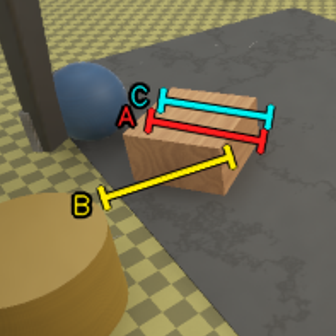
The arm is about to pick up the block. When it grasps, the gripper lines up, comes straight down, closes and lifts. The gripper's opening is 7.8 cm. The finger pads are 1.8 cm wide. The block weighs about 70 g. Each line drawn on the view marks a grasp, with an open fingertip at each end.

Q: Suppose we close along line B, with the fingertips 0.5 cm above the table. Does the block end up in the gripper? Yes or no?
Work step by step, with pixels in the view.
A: Open fingertips: (104, 198) and (229, 157)
Way in: a finger hits the block at (239, 121).
Answer: No
